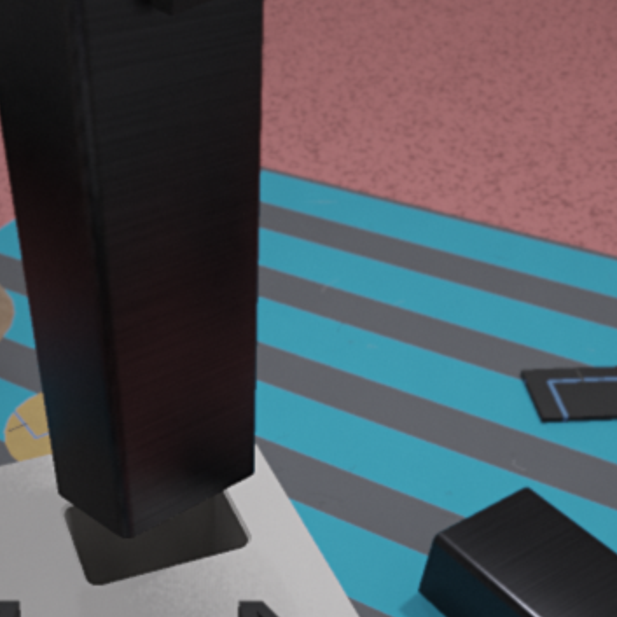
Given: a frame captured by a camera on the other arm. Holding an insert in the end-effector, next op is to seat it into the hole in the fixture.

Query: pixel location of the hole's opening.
(154, 524)
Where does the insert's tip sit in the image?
(156, 483)
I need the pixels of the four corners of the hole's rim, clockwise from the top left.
(60, 506), (212, 468), (252, 543), (88, 586)
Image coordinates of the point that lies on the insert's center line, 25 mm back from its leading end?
(148, 354)
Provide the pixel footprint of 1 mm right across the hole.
5.1
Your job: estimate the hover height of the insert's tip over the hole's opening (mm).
10.0
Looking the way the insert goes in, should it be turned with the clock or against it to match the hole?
With it
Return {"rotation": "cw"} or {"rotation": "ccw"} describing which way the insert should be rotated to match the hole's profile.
{"rotation": "cw"}
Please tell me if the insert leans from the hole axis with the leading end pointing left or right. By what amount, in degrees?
0°
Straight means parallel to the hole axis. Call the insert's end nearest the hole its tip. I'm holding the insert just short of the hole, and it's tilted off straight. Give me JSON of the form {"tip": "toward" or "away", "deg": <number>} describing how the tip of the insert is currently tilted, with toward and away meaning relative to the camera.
{"tip": "toward", "deg": 11}
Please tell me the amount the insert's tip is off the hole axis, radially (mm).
1.1
